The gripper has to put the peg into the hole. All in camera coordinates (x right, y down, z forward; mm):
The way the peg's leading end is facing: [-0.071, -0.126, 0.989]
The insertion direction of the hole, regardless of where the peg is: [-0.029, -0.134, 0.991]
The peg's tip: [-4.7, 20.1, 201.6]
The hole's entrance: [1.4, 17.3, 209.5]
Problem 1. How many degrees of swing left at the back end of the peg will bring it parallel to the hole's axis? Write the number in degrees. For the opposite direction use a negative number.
+2.4

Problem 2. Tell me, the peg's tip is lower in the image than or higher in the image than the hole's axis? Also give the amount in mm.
lower, 1.7 mm

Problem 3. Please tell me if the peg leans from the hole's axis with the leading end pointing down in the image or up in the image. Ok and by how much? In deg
down, 0.4 degrees

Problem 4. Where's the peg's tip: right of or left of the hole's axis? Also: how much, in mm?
left, 6.3 mm
